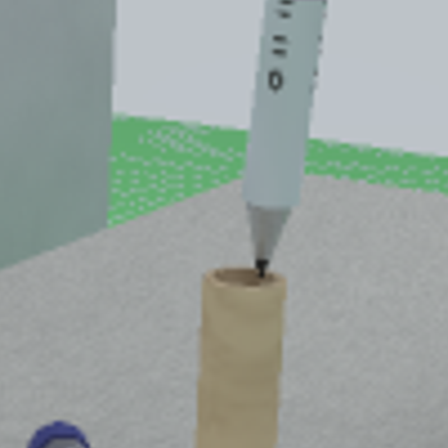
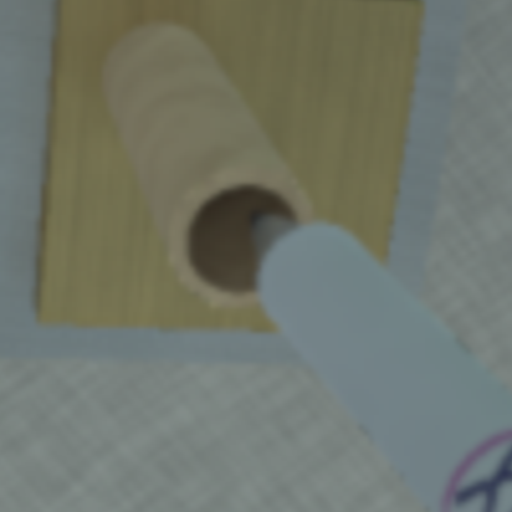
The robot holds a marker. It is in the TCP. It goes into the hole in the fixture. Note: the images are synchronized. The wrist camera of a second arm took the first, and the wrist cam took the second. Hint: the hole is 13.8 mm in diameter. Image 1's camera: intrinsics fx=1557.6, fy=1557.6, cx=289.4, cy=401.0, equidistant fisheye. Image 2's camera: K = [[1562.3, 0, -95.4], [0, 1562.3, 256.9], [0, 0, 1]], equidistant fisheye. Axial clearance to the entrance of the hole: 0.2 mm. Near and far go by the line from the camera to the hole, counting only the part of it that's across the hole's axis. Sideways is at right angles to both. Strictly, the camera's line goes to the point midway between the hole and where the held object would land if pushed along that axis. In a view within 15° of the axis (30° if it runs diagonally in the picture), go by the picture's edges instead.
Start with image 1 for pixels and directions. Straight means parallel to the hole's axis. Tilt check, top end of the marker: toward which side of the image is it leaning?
Right
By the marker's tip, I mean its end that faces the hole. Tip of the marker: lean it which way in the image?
Right
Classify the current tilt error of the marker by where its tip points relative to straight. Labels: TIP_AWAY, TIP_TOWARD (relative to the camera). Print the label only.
TIP_AWAY
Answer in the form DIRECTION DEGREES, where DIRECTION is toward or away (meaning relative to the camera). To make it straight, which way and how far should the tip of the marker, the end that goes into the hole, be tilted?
toward 8
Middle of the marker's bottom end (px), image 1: (260, 276)
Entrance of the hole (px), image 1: (244, 277)
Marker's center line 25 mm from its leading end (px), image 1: (274, 166)
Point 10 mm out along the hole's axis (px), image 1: (247, 231)
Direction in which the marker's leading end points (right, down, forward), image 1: [-0.12, 0.88, 0.45]
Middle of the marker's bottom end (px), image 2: (254, 215)
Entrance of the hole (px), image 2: (243, 239)
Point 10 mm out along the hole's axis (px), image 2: (261, 274)
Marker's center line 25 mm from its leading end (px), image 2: (337, 305)
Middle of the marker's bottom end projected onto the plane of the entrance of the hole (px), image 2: (253, 214)
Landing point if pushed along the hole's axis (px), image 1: (260, 277)
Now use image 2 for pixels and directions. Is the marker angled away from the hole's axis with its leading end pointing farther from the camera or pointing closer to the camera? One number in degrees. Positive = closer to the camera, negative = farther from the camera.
4
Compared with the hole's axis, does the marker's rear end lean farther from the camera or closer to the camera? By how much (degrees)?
4° farther
